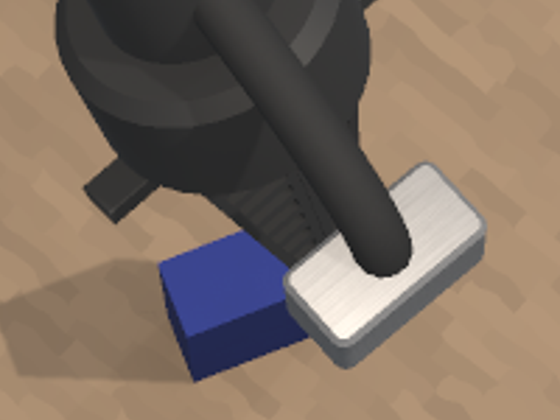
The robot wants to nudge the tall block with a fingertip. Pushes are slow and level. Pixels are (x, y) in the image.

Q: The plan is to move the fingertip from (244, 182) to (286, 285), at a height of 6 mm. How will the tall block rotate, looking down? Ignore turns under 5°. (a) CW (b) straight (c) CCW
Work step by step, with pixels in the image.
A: In the image, it goes mostly down.
The center of mass is at (239, 302). Projected to the push's height, it's at (239, 324).
The push's line passes right of the center of mass.
Pushing down, right of the center of mass, turns it clockwise.
Answer: a
